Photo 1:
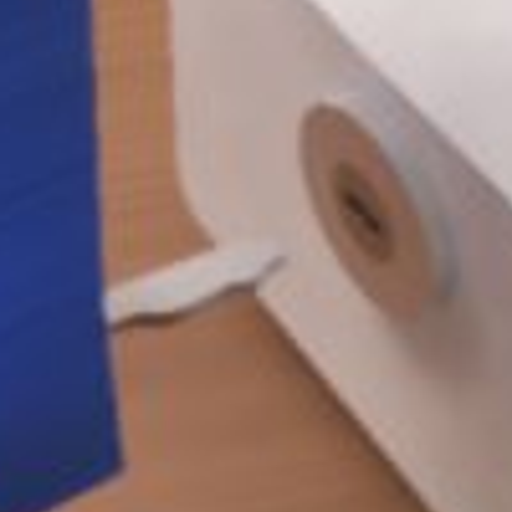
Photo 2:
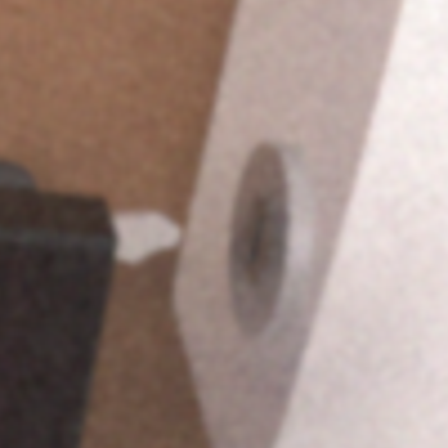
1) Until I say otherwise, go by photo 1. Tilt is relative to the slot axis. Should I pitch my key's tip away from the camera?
No.
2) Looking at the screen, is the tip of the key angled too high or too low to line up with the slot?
Too low
